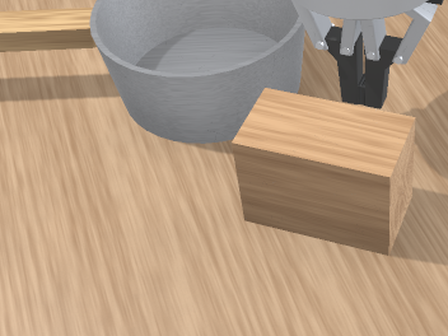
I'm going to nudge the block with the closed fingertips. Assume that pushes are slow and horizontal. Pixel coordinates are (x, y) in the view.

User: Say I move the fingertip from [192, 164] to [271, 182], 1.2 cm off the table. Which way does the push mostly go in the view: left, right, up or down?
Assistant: right

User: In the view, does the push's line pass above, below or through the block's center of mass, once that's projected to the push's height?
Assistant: Through it

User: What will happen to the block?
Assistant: It slides along with almost no turn.
